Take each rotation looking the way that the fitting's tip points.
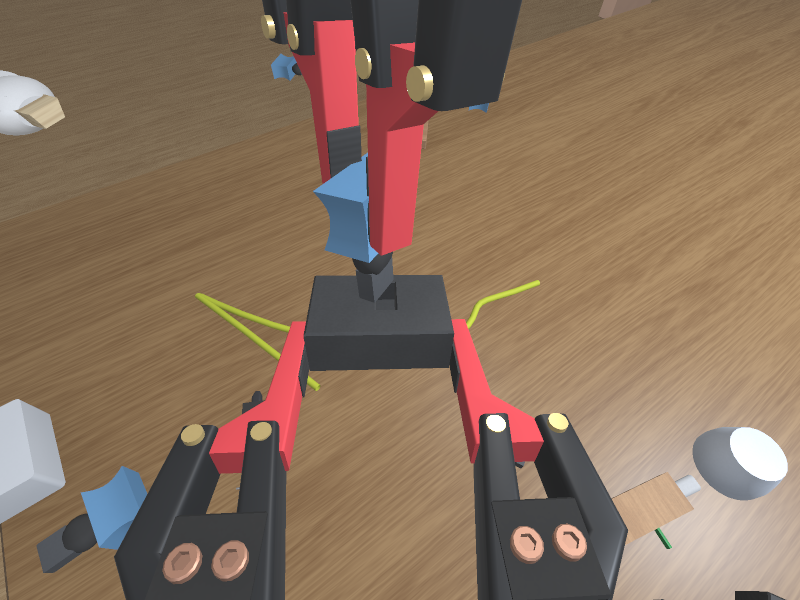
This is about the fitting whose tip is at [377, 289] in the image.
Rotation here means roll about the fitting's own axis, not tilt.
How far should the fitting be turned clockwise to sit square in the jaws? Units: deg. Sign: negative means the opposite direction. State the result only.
28
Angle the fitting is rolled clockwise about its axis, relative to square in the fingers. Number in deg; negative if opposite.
-28
